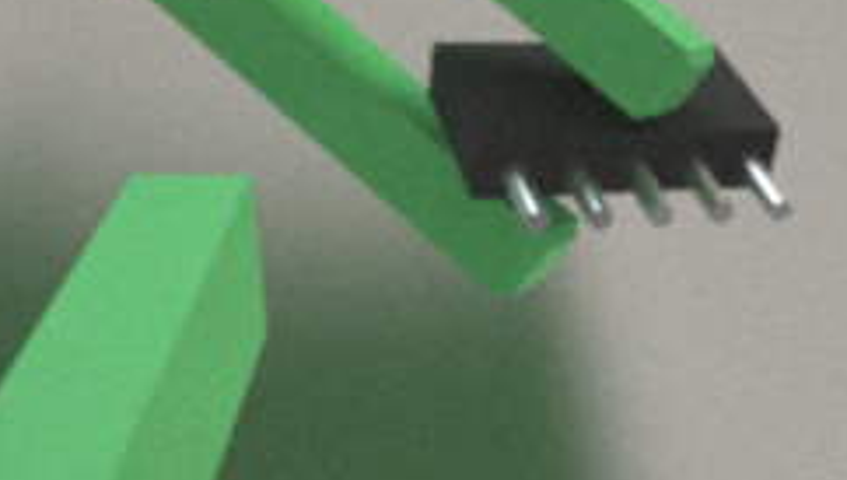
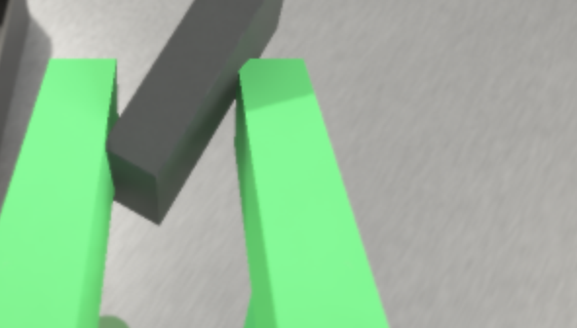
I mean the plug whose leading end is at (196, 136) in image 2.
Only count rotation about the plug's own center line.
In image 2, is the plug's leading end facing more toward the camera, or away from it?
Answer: Away

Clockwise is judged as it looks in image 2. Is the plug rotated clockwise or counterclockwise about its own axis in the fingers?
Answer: Clockwise
